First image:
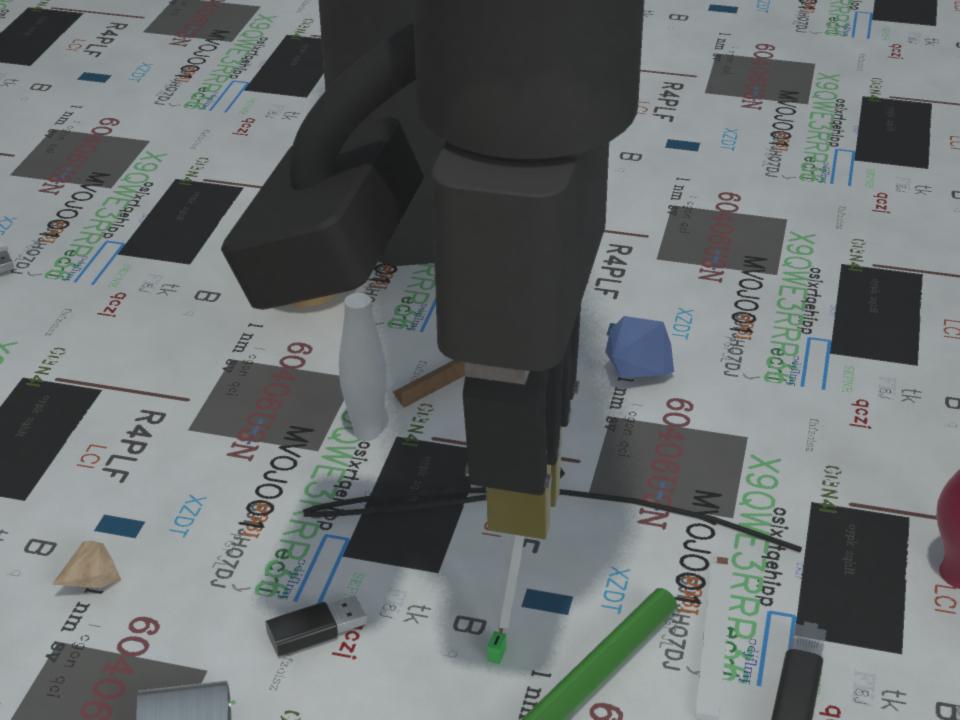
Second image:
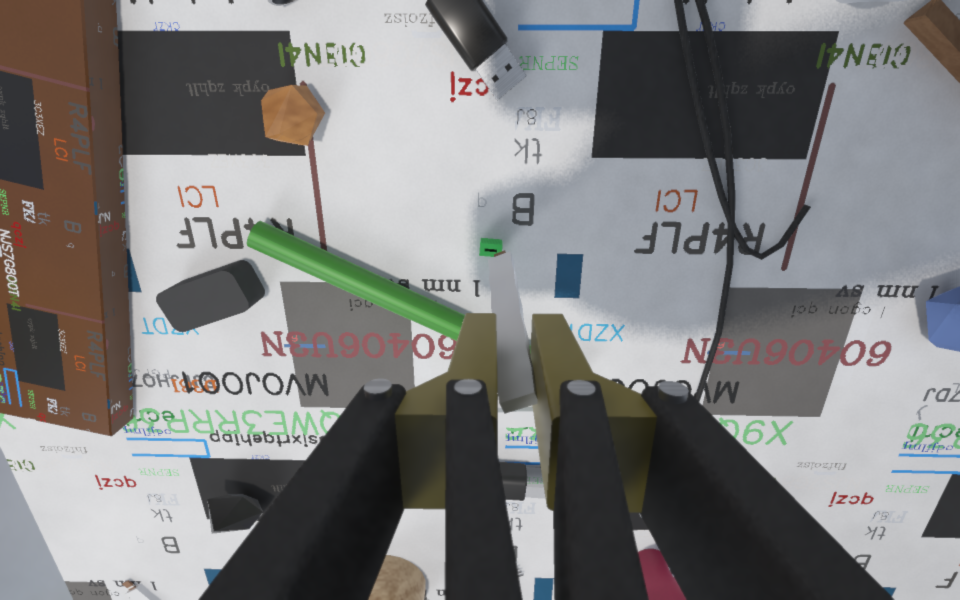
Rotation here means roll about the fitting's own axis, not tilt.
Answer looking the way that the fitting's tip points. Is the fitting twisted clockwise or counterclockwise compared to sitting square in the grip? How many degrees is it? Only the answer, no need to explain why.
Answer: Counterclockwise, 21°

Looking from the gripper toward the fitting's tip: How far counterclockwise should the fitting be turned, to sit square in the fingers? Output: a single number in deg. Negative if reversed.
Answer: -21

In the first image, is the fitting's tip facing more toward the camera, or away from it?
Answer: Away

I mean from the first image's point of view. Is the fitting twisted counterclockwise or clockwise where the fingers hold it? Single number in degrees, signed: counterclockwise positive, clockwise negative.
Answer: 21
